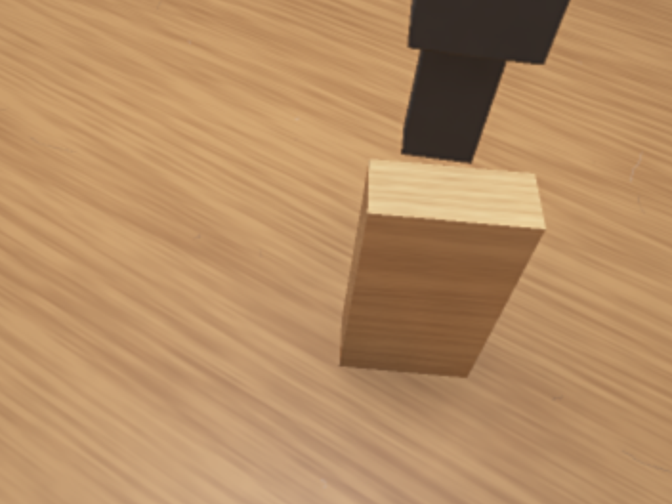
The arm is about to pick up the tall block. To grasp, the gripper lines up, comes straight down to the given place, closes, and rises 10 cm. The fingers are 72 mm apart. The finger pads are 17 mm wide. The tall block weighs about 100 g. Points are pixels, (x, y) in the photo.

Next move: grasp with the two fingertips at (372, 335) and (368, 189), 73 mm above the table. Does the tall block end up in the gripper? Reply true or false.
true
